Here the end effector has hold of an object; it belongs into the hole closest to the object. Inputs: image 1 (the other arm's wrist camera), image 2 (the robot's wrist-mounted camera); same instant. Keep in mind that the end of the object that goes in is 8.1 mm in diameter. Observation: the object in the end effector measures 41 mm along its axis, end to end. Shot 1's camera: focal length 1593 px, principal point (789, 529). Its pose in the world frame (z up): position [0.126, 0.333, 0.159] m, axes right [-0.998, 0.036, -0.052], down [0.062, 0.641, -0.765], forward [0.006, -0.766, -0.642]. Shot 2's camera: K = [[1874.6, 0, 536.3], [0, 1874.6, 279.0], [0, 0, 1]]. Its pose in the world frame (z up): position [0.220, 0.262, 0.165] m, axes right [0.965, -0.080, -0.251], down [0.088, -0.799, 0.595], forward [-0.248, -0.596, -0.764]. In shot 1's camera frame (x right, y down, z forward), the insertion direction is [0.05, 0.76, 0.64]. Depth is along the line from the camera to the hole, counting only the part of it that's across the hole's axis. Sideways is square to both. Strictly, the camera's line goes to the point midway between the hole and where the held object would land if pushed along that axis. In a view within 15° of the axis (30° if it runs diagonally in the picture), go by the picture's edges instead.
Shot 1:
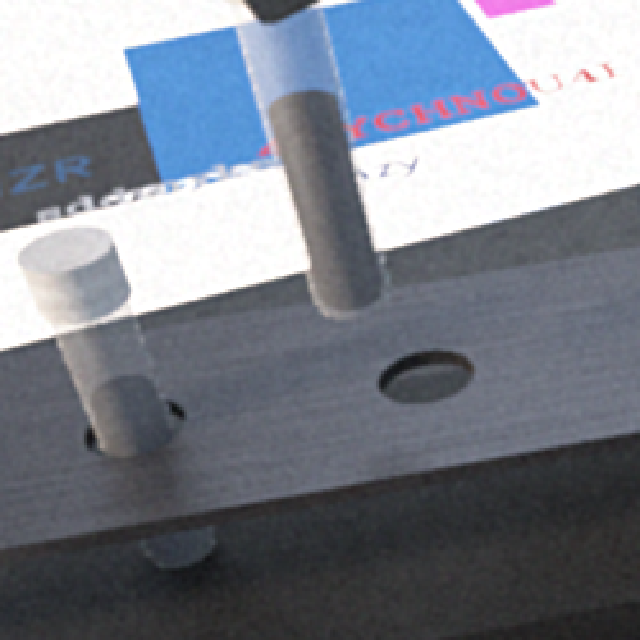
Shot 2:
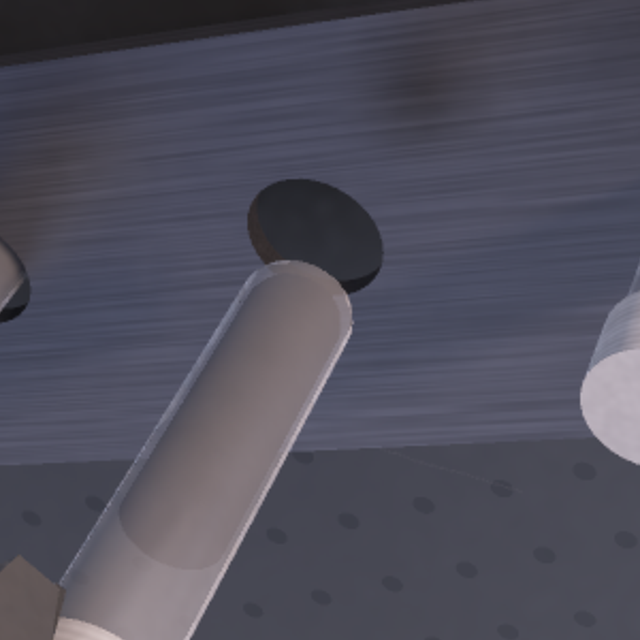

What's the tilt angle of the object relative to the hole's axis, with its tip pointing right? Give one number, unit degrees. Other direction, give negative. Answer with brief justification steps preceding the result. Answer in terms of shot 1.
Tip at (354, 301)
30 mm back along its center line: (283, 32)
If it were straight, that would be at (283, 32)
The difference has a component of 0.0 px left
At about 10.8 px/mm, that's 0.0 / 10.8 = 0.0 mm
Its tail end leans asin(0.0 / 30) = 0° that way
Answer: 0
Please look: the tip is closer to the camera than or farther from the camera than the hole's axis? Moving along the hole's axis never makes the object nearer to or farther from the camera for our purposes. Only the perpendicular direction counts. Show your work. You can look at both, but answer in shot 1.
Shot 1: tip at (354, 301), hole at (426, 376)
Shot 2: tip at (302, 302), hole at (314, 238)
Let g be the gap along the axis, d the offset away from shot 1's camera, and s the offset to the right in shot 1
s ≈ -5.6 mm
In shot 1 it looks 9.4 mm out along the axis: 0.84 g + 0.54 d + 0.01 s = 9.4
In shot 2 it looks 1.5 mm across the axis (right is positive): 0.75 d - 0.66 s = 1.5
Solving: g = 13.1 mm, d = -2.9 mm
Answer: closer
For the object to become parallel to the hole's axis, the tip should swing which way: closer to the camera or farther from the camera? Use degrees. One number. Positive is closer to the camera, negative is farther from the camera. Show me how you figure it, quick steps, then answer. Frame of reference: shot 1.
If it were straight, the object would be seen about 60° from end-on
It's seen about 60° from end-on
Its tail end leans 60 - 60 = 0°
Answer: 0
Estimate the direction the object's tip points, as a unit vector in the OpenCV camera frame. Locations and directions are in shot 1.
[0.05, 0.76, 0.64]
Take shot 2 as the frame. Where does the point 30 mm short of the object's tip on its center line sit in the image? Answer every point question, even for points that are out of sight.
(119, 620)
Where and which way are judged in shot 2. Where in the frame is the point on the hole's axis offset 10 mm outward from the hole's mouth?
(267, 318)
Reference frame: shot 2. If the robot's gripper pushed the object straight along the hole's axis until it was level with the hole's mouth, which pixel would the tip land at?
(362, 196)
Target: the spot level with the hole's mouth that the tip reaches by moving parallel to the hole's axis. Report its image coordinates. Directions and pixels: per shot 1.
(380, 401)
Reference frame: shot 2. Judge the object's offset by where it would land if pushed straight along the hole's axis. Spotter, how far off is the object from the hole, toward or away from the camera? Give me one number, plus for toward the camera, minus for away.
+6.1 mm
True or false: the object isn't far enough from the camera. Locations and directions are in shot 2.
True
